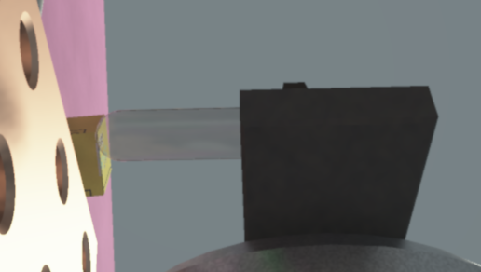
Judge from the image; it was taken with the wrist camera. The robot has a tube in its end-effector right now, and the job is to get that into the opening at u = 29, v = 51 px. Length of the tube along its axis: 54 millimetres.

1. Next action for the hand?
Tilt the tube's back end 4 deg up in the image and 6 deg farther from the camera, pivoting on its leading end. Shift the tube 20.1 mm up in the image and 6.4 mm closer to the camera. Then push it straight in.

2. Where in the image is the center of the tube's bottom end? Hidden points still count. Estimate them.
[96, 136]

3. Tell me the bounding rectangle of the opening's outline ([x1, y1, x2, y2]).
[21, 18, 37, 84]

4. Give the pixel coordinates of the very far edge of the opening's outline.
[37, 52]

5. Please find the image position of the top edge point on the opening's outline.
[26, 18]

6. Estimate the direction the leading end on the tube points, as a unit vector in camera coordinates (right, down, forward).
[-1.00, 0.02, 0.05]

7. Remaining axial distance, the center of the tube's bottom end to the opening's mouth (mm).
11.7 mm

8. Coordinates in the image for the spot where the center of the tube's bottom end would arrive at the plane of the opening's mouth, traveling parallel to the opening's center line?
[44, 141]
